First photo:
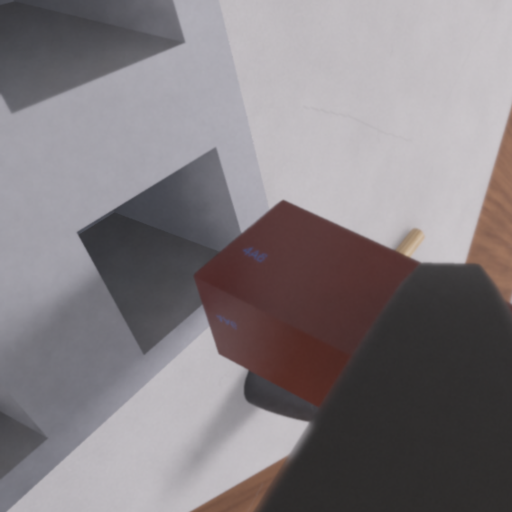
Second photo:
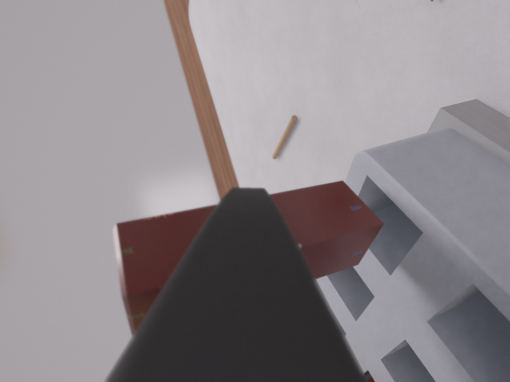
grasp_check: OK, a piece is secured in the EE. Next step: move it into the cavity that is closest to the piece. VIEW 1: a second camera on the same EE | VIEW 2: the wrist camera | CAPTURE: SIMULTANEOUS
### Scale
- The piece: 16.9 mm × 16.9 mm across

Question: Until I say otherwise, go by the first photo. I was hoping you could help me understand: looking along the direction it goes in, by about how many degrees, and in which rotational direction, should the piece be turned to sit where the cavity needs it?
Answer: 3° clockwise

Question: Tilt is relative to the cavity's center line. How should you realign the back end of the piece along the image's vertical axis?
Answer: Tilt it up

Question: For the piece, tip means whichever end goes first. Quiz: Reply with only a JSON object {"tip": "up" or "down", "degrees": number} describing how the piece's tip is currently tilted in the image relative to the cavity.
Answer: {"tip": "up", "degrees": 5}

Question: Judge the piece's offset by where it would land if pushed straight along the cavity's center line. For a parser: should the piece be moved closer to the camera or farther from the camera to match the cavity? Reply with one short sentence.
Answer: It should be moved closer to the camera.

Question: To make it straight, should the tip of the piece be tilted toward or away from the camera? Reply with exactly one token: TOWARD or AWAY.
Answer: AWAY
